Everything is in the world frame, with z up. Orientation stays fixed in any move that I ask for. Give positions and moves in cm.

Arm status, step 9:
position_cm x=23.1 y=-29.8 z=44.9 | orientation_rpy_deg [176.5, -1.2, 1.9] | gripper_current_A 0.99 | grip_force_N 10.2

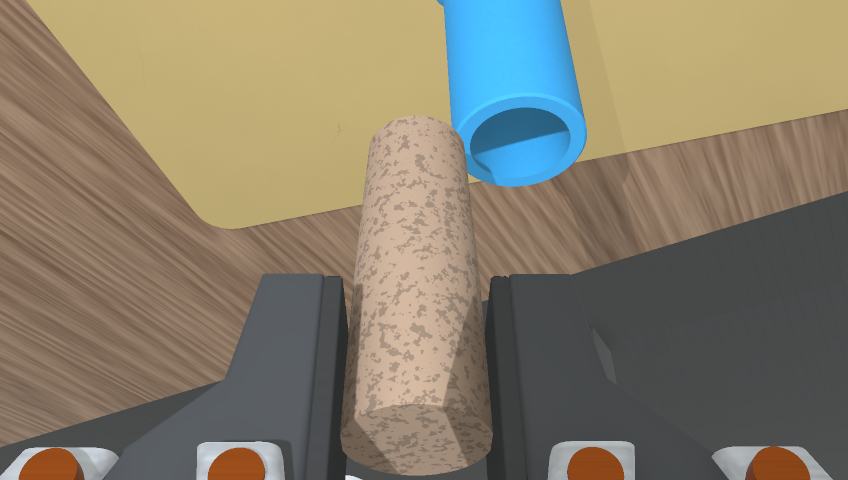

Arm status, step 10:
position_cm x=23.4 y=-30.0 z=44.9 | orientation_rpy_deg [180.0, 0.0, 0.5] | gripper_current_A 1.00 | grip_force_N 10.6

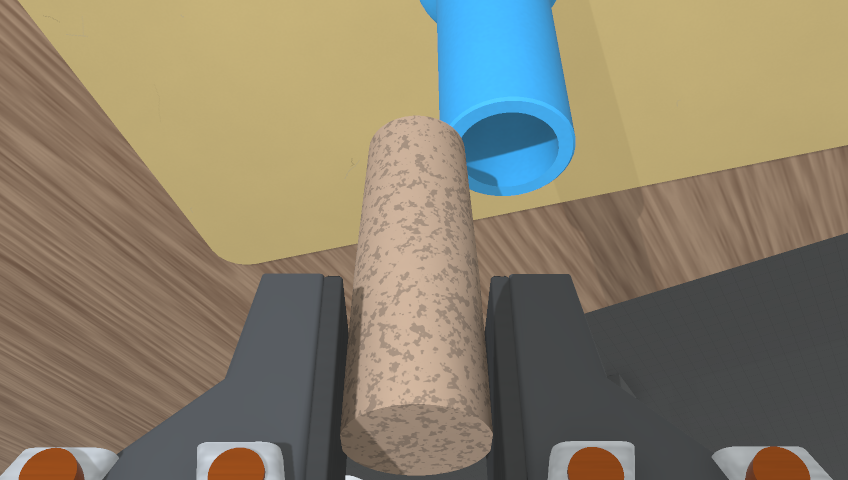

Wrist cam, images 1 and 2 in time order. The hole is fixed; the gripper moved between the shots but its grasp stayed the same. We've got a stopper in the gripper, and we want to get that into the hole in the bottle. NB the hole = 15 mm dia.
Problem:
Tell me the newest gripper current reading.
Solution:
1.00 A
